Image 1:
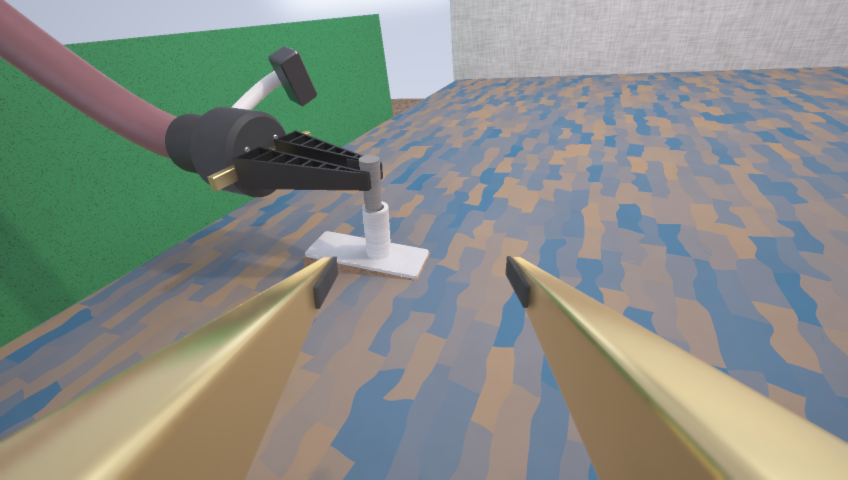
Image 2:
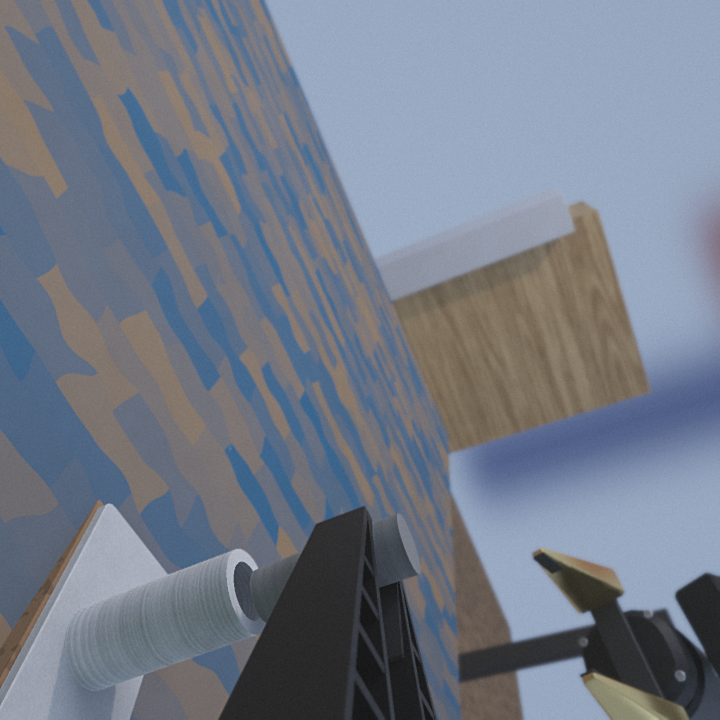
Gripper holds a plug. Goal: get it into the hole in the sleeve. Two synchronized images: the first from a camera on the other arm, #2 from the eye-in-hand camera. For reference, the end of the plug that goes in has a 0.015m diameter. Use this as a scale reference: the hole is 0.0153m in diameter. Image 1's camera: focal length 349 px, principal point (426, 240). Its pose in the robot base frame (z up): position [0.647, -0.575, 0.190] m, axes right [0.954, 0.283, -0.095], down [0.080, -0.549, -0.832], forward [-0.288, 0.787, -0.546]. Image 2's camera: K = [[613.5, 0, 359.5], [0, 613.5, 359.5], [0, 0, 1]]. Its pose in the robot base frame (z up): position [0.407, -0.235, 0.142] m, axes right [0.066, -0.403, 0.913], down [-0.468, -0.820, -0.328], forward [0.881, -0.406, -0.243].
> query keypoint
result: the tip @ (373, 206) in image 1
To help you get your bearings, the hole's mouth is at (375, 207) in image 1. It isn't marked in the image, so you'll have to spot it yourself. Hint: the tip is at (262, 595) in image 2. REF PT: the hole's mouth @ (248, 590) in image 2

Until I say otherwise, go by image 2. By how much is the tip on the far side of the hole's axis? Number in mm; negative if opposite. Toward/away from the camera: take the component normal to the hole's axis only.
2
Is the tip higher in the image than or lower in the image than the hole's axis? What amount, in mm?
lower, 3 mm
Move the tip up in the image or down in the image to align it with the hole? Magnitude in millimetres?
up, 3 mm
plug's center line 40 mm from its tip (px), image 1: (369, 161)
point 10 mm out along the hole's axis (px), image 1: (374, 196)
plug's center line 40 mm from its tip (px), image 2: (402, 545)
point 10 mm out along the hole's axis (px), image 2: (282, 578)
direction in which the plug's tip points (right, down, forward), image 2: [-0.91, 0.38, 0.15]
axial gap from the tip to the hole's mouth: 2 mm
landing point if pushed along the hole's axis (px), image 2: (254, 598)
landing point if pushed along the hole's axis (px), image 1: (373, 209)
